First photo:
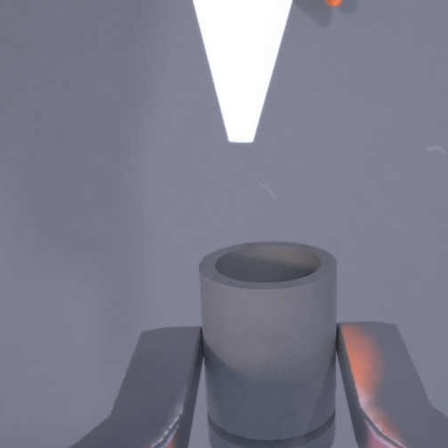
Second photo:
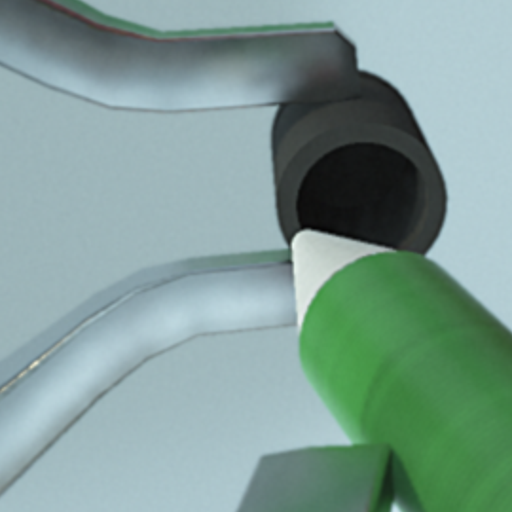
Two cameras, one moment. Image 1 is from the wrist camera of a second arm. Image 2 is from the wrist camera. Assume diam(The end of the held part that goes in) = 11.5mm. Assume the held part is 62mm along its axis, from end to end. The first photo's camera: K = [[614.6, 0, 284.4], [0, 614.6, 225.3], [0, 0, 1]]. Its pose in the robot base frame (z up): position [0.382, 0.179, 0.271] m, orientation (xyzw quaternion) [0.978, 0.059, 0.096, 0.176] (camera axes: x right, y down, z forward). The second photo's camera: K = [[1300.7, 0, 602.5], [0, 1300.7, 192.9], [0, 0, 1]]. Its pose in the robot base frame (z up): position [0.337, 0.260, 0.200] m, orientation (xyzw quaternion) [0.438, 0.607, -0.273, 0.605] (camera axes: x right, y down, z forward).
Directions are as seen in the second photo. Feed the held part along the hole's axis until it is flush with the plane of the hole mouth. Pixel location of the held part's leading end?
[298, 186]
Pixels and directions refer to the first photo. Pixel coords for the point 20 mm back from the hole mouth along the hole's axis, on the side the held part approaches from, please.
[263, 86]
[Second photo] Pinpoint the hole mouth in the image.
[363, 204]
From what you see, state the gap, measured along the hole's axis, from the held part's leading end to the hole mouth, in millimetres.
15.1 mm
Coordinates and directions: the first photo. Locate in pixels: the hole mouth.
[268, 262]
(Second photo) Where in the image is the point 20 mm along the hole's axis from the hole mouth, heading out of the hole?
[385, 285]
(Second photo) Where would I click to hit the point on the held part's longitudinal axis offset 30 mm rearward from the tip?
[450, 408]
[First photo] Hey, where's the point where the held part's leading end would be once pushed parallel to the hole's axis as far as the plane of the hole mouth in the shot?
[245, 281]
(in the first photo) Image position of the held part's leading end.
[241, 141]
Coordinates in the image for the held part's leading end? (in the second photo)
[306, 243]
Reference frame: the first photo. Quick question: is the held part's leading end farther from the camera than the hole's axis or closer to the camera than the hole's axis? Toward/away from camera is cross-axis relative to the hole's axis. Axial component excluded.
Closer
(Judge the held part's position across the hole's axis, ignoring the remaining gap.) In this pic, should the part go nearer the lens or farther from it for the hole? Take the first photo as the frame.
Farther
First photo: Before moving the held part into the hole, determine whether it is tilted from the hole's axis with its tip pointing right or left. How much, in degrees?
Left, 2.3°
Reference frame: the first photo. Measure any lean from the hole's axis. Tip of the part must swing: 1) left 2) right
2
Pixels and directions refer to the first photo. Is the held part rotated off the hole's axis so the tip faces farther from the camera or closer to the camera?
Closer
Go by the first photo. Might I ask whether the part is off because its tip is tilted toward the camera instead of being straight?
Yes
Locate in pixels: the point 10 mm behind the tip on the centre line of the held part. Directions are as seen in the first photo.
[242, 40]
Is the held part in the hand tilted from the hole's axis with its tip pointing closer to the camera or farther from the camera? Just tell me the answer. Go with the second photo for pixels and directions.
Closer
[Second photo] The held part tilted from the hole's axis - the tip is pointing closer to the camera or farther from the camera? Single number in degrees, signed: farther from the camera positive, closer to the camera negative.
-3.7
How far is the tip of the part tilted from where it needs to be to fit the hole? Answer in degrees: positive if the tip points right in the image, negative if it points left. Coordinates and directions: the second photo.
-14.0°
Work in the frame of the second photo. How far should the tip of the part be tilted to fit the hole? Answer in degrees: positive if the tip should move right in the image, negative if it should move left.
+14.0°
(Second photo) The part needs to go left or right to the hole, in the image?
Right
